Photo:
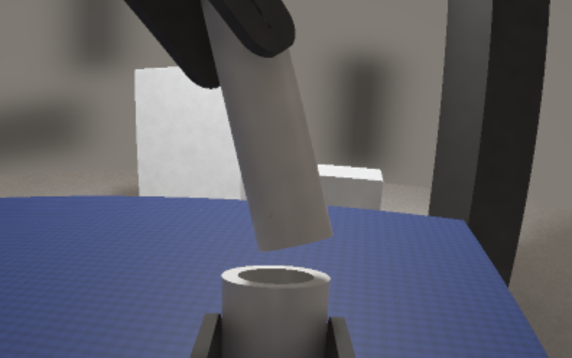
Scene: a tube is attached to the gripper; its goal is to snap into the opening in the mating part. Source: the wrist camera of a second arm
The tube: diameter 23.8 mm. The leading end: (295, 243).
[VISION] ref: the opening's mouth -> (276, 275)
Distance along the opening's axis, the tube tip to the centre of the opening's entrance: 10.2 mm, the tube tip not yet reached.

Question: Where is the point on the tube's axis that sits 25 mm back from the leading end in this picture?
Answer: (278, 165)
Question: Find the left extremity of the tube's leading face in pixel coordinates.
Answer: (258, 251)
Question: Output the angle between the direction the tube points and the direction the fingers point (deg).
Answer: 28
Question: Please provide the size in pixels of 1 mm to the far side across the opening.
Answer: 0.7
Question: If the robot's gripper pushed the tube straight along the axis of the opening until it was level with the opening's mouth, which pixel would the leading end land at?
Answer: (294, 275)
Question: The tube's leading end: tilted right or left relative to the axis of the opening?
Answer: Right
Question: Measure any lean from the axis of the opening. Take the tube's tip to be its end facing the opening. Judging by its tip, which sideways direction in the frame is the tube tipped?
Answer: Right
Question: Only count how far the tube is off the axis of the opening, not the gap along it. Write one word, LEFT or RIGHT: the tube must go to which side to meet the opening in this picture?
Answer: LEFT
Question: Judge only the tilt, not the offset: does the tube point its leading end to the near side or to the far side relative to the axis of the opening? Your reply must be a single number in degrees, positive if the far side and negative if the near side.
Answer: -4
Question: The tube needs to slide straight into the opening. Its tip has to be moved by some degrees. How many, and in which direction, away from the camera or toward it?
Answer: 4 degrees, away from the camera.
